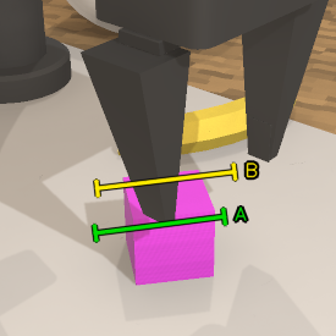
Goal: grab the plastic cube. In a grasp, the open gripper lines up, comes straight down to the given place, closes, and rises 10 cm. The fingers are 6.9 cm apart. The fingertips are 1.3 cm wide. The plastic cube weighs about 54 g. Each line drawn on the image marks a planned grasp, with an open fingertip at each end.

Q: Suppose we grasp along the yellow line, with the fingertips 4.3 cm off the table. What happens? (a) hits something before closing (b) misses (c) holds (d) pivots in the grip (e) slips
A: b
